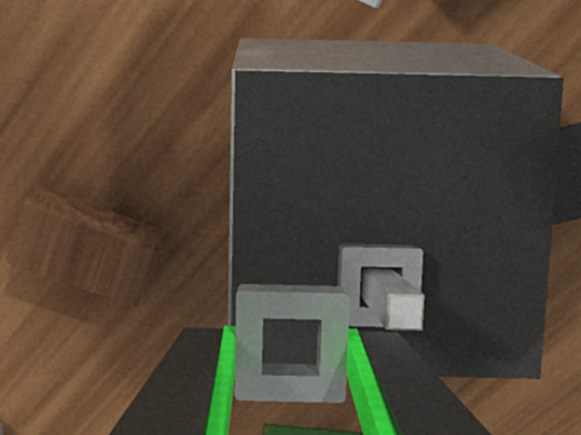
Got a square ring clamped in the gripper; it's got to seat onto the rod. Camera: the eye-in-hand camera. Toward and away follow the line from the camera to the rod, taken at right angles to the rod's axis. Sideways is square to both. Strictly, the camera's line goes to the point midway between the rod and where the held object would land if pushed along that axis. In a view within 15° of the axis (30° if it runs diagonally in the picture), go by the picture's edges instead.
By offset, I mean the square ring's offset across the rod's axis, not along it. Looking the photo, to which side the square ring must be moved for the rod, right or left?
Right
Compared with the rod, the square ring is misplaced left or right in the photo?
Left
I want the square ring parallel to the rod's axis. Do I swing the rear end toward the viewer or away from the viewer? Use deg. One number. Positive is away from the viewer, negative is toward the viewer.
0
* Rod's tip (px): (405,312)
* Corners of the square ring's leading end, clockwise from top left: (238,283), (344,286), (340,389), (236,386)
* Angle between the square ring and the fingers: 7 degrees
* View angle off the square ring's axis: 15 degrees
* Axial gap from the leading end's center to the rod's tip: 0.0110 m
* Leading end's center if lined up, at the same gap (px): (419,327)
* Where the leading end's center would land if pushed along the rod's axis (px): (287,321)
